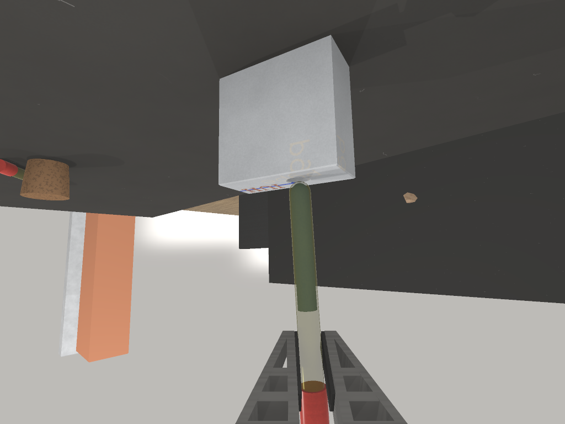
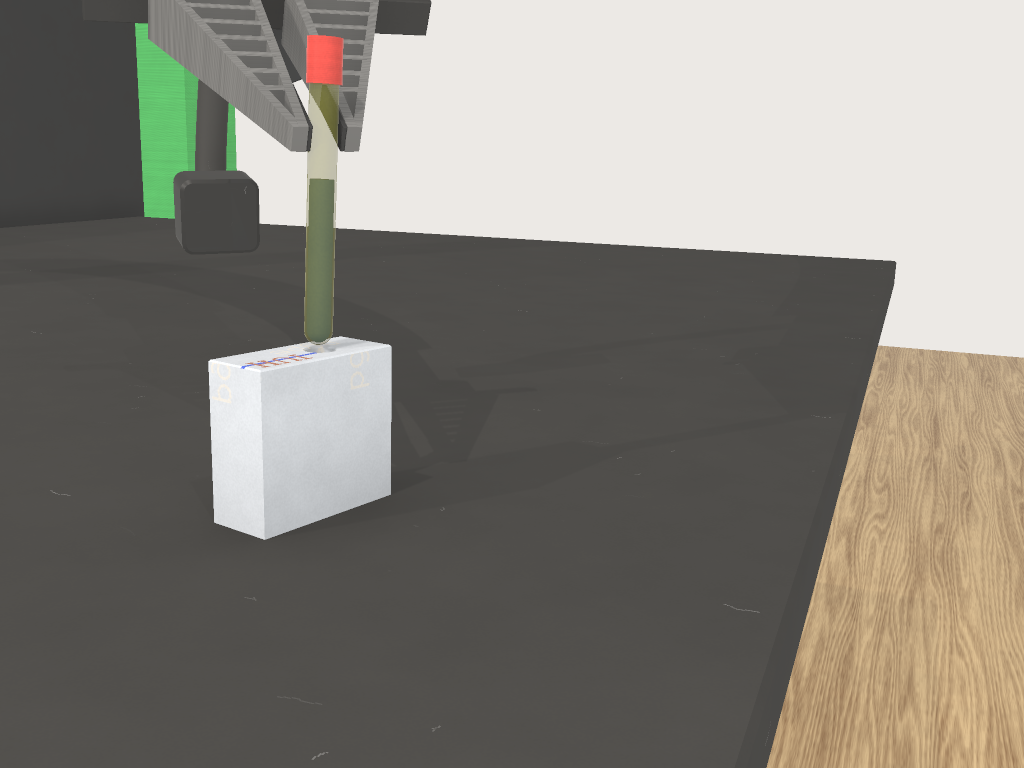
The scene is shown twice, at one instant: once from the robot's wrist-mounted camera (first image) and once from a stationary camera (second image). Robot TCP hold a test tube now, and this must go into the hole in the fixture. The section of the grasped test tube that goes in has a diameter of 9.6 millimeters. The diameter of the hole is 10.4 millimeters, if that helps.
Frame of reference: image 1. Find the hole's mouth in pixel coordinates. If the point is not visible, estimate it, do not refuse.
(298, 180)
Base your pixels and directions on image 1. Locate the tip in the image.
(299, 181)
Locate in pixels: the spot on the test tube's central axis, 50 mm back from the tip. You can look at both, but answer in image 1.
(306, 297)
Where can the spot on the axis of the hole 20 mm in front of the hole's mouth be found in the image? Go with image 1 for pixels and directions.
(300, 224)
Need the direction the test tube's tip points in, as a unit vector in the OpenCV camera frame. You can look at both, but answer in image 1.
[-0.06, -0.99, 0.14]
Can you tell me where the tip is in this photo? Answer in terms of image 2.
(318, 344)
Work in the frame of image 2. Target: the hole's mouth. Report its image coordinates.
(320, 349)
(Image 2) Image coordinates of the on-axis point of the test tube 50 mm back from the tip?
(321, 194)
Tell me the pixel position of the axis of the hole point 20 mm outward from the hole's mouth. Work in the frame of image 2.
(319, 290)
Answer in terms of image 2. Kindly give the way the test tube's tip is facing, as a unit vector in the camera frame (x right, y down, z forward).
[-0.06, 0.98, 0.21]
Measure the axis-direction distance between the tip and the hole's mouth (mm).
1 mm
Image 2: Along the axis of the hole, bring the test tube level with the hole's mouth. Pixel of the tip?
(318, 348)
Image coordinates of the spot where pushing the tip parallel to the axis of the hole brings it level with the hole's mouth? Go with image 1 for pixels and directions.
(299, 179)
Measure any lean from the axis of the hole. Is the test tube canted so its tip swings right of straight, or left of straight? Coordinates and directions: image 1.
Left
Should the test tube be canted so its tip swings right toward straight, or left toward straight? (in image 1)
Right
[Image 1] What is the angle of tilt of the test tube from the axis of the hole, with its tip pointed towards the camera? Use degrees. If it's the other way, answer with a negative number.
0.6
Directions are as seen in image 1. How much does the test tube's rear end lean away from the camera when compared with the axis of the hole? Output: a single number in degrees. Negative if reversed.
0.6
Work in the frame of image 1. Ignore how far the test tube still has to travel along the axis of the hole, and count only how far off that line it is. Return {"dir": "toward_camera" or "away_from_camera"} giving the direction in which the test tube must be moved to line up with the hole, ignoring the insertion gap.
{"dir": "away_from_camera"}
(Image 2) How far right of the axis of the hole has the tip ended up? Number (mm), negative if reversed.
-1
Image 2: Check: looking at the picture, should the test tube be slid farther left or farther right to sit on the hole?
Farther right
